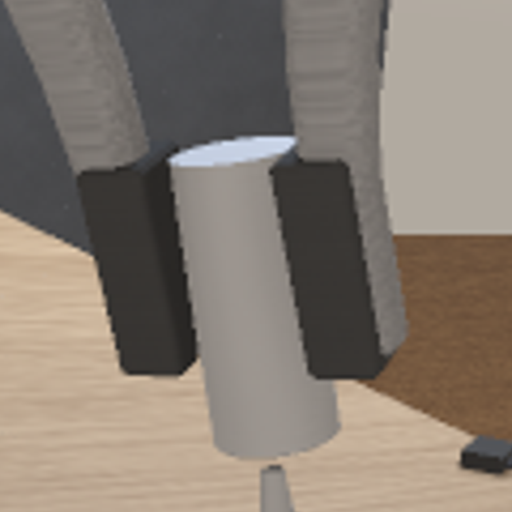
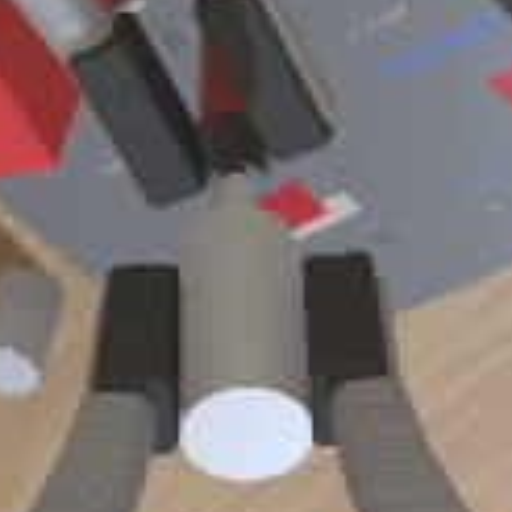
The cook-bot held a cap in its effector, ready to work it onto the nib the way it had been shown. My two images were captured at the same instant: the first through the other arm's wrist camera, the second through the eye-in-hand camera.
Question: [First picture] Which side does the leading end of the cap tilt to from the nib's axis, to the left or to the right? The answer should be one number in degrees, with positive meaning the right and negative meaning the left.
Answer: +2.8
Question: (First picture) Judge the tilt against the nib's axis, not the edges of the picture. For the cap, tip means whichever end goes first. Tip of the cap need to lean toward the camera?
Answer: Yes
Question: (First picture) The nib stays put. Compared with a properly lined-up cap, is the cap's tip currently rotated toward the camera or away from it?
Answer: The tip is rotated 3.6° away from the camera.
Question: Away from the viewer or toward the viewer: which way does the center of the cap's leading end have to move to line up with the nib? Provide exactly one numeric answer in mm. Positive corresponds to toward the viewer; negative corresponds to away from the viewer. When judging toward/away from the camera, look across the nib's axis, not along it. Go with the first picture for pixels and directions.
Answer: +2
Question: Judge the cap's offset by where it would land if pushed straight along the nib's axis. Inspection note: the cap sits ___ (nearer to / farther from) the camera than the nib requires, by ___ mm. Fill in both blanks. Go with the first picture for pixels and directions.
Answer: Farther from, 2 mm
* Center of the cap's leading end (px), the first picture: [277, 436]
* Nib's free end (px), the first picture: [272, 468]
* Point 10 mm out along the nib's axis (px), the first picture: [262, 367]
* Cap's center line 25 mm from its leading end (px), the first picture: [239, 182]
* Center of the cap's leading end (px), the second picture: [239, 249]
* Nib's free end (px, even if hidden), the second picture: [238, 220]
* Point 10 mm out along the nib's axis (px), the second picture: [239, 285]
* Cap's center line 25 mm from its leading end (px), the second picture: [246, 412]
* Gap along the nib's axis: 3 mm
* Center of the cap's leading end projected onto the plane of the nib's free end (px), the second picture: [239, 232]
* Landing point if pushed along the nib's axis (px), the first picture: [280, 463]
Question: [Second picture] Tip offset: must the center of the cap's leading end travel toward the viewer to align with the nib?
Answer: Yes
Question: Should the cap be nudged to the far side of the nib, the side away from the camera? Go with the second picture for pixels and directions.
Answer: No
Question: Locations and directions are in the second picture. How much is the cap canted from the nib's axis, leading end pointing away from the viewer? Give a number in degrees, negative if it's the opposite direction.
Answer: +4.5
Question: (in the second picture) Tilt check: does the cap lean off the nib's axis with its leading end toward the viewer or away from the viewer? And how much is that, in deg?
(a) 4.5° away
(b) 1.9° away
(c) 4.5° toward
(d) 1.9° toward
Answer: a
